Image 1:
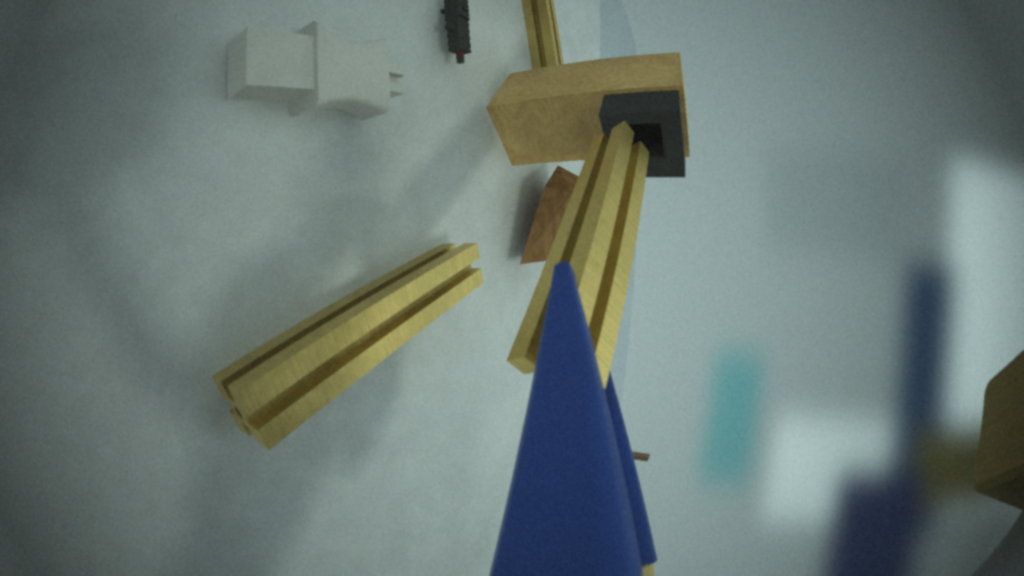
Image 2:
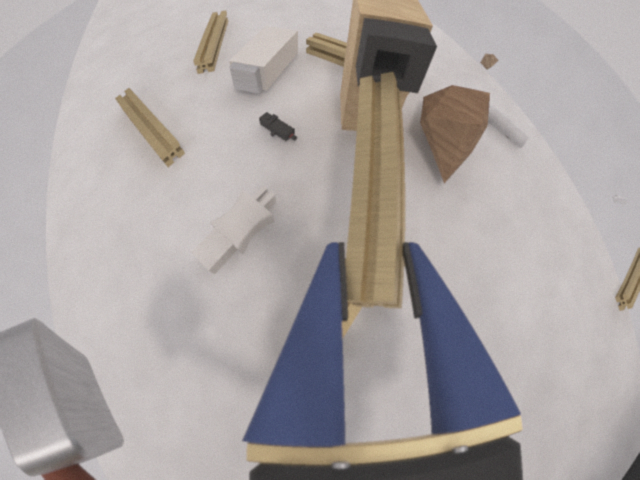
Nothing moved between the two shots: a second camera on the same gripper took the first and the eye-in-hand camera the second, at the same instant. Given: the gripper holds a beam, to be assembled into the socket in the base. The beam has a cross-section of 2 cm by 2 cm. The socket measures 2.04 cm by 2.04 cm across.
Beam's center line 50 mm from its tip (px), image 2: [381, 150]
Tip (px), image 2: [381, 87]

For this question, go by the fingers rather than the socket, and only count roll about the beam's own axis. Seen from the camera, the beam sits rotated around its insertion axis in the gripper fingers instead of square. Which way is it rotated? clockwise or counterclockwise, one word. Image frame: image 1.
counterclockwise
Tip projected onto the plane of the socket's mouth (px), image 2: [379, 76]
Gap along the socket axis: 11.0 mm
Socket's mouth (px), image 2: [390, 66]
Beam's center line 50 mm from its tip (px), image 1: [605, 206]
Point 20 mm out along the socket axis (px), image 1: [640, 165]
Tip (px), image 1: [620, 145]

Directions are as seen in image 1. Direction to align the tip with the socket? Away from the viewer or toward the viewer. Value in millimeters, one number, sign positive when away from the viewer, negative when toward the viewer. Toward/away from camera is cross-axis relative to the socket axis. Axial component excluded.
2.6
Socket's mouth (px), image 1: [642, 141]
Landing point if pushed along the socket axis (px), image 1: [622, 133]

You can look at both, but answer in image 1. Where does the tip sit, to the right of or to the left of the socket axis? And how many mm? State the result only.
Left, 10.6 mm

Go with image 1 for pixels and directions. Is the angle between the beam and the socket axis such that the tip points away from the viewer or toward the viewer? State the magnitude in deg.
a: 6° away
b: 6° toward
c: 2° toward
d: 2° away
a
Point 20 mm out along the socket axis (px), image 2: [395, 86]
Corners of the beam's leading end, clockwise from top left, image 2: [360, 78], [393, 71], [401, 96], [370, 101]
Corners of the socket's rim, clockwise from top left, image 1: [619, 126], [660, 124], [664, 157], [626, 158]

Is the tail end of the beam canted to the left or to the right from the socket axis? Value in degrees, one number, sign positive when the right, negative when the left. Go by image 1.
-1

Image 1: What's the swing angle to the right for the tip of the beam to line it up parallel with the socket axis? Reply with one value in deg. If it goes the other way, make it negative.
-1

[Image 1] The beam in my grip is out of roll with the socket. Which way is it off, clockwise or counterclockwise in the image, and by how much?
Counterclockwise, by 28°.

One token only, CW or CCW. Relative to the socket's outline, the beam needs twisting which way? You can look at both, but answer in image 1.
CW

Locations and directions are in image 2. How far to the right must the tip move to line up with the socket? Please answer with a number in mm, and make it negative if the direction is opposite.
8.4
